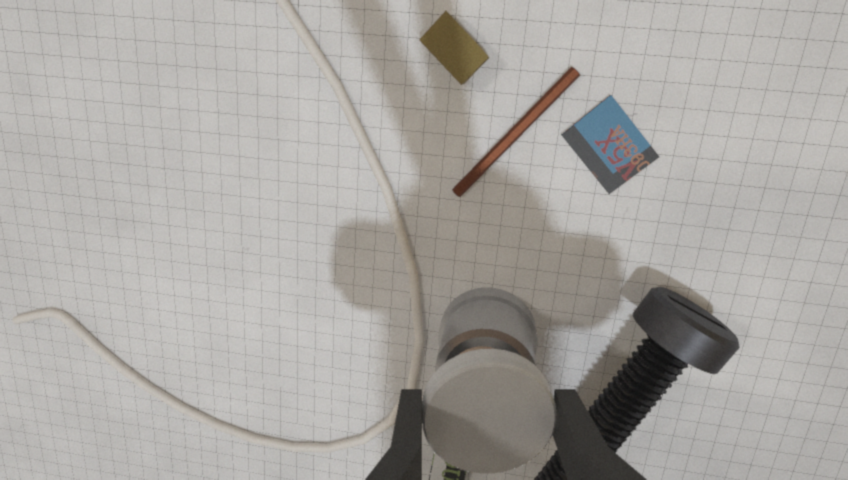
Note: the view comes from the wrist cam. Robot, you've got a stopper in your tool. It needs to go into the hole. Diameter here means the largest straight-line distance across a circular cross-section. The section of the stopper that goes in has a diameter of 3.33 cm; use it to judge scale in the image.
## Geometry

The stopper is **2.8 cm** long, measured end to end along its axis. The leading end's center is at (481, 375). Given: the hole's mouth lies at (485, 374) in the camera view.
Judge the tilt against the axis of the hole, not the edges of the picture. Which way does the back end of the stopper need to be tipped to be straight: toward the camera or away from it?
The back end needs to be tipped toward the camera.

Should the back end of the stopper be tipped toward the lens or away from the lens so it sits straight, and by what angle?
Toward the lens, 2°

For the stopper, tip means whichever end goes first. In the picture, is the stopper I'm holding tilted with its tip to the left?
Yes

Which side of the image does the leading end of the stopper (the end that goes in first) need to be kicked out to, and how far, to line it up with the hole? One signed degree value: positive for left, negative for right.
-8°

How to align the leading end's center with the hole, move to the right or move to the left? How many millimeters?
1.6 mm right

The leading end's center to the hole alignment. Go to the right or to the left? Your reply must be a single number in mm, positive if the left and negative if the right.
-1.6

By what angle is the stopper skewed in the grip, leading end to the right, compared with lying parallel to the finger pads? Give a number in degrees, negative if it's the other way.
0

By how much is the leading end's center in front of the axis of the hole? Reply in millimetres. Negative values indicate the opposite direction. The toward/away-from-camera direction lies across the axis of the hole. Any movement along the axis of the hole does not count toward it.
+0.9
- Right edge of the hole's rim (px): (527, 378)
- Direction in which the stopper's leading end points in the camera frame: [0.00, -0.33, 0.94]
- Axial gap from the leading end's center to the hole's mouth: 2.1 mm
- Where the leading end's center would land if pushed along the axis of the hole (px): (481, 372)
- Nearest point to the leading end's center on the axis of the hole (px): (485, 377)
